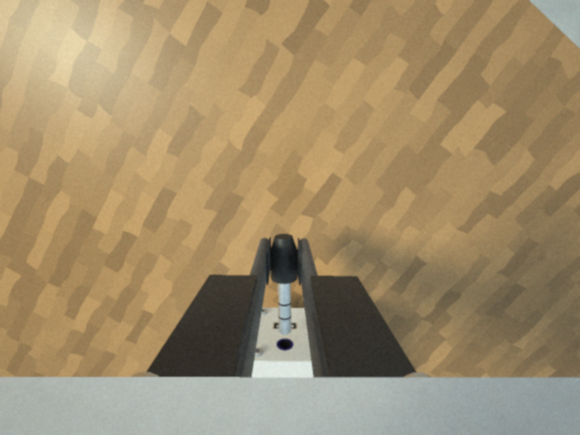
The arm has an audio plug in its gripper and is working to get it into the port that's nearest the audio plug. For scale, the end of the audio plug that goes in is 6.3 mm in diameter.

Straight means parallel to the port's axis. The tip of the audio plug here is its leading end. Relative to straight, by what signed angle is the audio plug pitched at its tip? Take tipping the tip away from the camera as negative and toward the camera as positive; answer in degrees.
+2°

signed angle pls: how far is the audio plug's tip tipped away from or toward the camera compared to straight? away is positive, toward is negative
-2°
